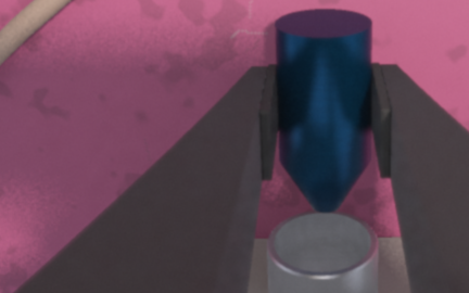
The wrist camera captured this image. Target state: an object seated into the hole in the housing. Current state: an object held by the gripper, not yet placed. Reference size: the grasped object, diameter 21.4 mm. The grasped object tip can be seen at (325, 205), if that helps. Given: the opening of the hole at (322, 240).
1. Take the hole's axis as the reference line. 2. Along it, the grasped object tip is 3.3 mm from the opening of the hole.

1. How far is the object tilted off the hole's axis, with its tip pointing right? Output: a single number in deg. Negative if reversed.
0.0
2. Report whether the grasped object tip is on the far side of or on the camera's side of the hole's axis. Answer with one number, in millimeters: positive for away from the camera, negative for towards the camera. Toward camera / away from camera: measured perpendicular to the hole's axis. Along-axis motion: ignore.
+9.0
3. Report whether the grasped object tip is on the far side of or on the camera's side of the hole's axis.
Far side
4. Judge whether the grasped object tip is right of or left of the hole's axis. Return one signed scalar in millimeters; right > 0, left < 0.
+0.9
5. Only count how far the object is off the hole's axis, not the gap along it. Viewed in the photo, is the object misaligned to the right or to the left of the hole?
Right
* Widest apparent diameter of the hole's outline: 97 px
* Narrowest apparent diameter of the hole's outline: 59 px
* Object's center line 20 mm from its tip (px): (324, 127)
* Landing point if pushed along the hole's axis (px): (326, 217)
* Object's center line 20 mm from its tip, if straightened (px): (324, 127)
